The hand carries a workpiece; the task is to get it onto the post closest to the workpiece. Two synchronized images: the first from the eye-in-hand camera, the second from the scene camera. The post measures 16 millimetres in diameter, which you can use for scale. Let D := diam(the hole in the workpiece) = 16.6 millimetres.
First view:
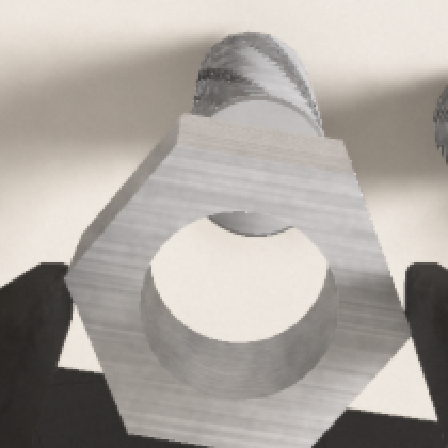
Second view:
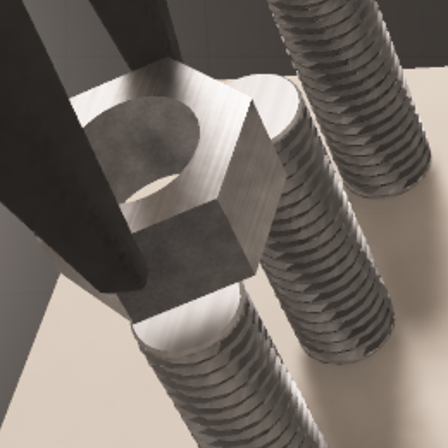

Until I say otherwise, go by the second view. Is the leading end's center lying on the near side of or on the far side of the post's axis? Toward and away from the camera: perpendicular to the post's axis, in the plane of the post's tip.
Near side
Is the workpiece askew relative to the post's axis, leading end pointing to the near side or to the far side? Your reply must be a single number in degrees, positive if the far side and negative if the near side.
0
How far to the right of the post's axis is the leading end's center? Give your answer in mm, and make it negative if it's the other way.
+3.2
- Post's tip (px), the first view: [256, 168]
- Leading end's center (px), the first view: [239, 258]
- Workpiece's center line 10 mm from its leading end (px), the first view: [239, 293]
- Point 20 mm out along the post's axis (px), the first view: [259, 219]
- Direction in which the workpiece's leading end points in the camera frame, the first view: [0.00, -0.22, 0.98]
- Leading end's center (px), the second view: [171, 225]
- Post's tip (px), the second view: [185, 304]
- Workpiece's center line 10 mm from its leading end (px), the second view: [141, 169]
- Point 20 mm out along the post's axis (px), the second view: [128, 202]
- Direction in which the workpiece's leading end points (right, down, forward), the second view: [0.41, 0.68, 0.61]
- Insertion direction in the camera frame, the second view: [0.41, 0.68, 0.61]
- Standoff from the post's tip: 17.1 mm
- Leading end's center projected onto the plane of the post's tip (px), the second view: [218, 312]
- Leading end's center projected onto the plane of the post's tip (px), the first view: [239, 210]
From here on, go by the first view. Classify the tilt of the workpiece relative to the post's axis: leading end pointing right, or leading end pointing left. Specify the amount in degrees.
0 deg
